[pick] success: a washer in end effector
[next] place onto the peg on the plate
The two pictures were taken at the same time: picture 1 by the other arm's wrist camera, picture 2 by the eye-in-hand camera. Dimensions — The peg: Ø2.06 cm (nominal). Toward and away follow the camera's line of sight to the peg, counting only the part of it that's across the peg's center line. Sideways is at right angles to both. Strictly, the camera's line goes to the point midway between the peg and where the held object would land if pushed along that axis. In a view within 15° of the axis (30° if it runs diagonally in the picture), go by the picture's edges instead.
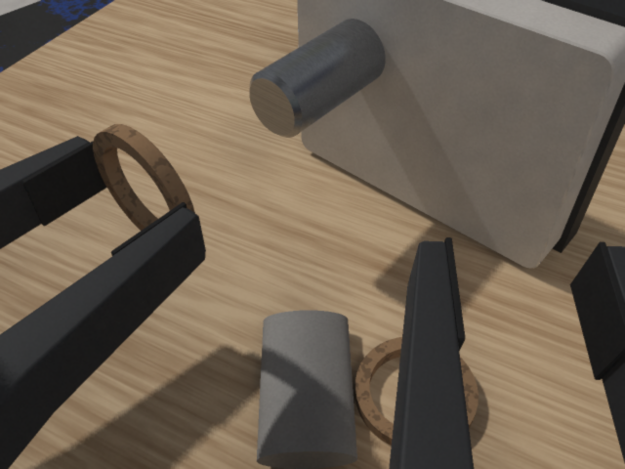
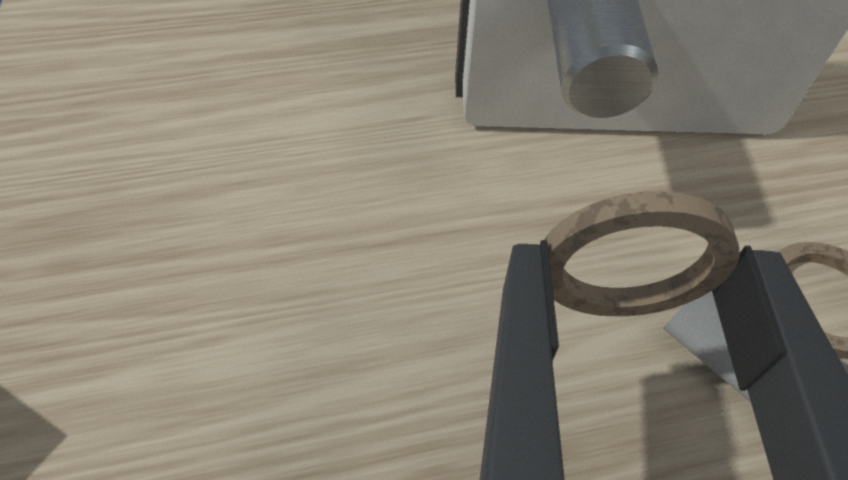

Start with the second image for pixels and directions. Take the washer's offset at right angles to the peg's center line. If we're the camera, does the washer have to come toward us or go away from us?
toward us
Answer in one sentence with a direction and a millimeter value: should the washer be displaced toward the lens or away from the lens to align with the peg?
It should be displaced 1 mm toward the lens.
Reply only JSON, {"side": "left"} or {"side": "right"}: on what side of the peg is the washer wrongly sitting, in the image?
{"side": "left"}
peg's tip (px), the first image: (271, 107)
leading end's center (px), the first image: (151, 184)
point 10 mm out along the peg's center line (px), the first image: (246, 123)
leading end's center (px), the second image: (632, 250)
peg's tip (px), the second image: (610, 88)
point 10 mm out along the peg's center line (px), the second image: (617, 120)
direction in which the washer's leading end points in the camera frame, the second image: [0.02, -0.81, 0.58]
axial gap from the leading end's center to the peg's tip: 0.042 m
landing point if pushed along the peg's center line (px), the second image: (600, 92)
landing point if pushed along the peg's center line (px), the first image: (267, 109)
